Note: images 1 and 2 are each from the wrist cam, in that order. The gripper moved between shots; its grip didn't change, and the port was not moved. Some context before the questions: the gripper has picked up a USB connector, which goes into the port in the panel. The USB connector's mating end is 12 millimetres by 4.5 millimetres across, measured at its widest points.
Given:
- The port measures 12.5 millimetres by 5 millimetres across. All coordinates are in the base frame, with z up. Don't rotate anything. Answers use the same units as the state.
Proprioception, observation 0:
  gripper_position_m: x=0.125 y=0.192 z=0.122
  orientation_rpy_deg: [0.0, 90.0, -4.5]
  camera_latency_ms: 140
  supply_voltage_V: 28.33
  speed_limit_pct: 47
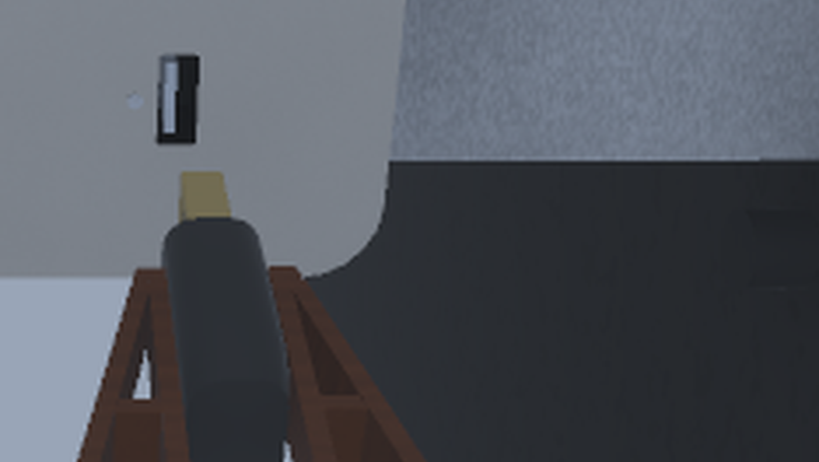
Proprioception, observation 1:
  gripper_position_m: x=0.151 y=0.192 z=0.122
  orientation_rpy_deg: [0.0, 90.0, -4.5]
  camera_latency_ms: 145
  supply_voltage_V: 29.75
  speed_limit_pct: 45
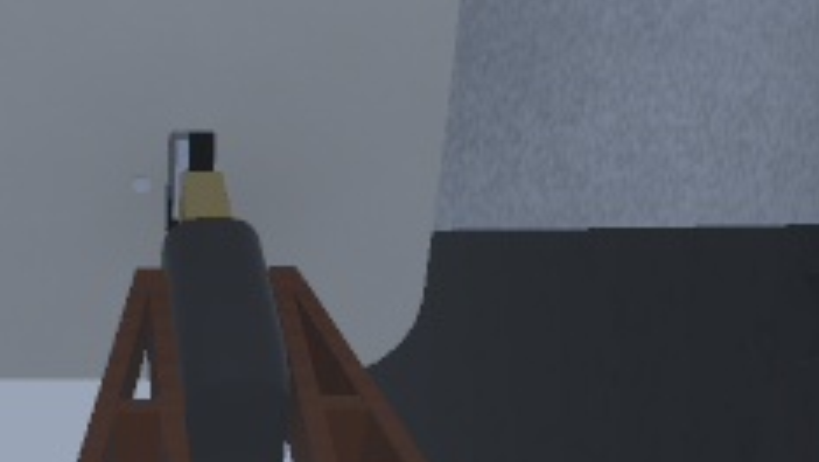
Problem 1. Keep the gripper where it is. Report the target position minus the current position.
x=0.000 y=0.000 z=0.000
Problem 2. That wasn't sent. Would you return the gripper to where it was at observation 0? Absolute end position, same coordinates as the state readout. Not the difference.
x=0.125 y=0.192 z=0.122
